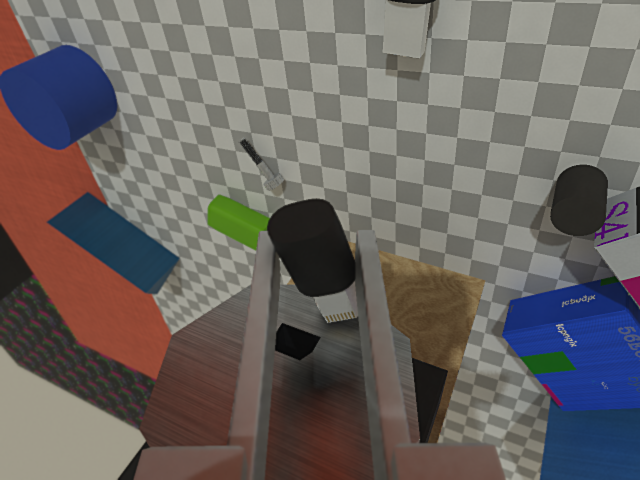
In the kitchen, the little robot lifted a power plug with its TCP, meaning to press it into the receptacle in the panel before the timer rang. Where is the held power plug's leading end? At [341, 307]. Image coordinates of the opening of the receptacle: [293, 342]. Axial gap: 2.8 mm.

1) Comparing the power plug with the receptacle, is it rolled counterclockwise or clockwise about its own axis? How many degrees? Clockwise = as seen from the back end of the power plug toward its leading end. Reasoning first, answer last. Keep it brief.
Across its leading end, its midline runs from [321, 311] to [362, 303]
Matched to the receptacle, that would run from [322, 302] to [360, 312]
So it's rolled about 26° counterclockwise
Final answer: Counterclockwise, 26 deg

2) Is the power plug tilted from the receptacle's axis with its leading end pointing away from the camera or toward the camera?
Away

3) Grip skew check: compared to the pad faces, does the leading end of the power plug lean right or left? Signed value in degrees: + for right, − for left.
16

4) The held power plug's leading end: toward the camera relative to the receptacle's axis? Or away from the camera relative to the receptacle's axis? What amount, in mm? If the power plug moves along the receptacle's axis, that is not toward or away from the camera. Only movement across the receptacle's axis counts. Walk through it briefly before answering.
Leading end at [341, 307], receptacle at [293, 342]
Gap along the axis ≈ 2.8 mm
Pushed straight in, it lands at [341, 313]
Its miss has a component of 24.5 px away from the camera
Scale that way ≈ 2.81 px/mm
Offset = 24.5 / 2.81 = 8.7 mm
Final answer: Away, 8.7 mm
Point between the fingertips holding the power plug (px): [317, 252]
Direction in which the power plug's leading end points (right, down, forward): [0.28, 0.62, 0.73]
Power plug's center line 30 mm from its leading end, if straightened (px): [339, 230]
